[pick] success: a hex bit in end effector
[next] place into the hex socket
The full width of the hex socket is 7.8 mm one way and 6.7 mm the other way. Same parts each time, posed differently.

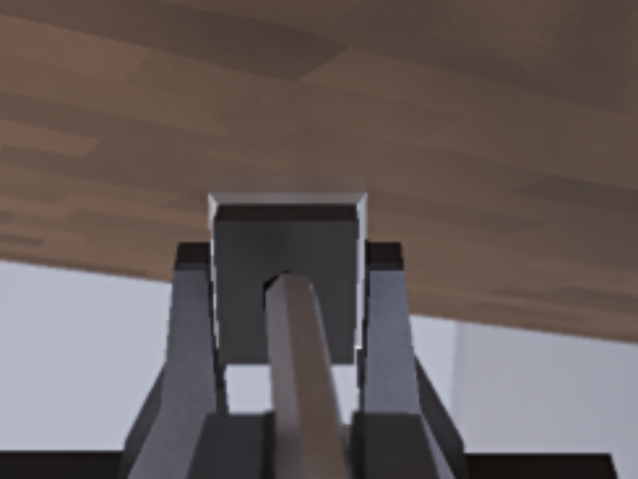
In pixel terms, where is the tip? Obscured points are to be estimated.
x=291, y=296
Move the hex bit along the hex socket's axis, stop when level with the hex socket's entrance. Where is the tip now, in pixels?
x=292, y=282

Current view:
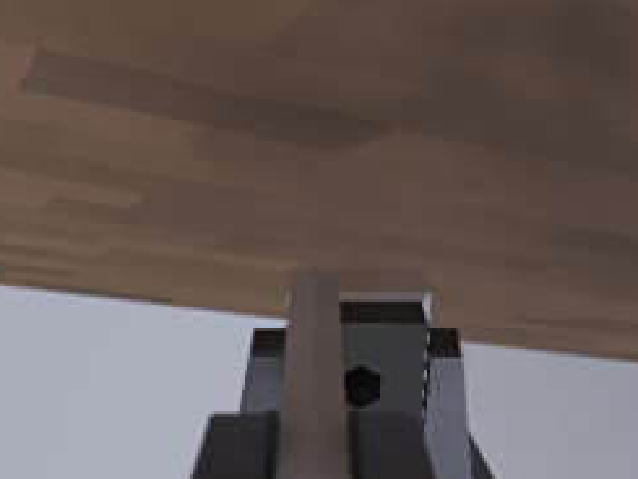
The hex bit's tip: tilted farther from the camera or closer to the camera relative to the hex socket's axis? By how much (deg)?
closer, 1 degree
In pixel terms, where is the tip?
x=313, y=290
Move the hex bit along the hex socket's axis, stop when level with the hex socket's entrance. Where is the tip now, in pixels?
x=314, y=263
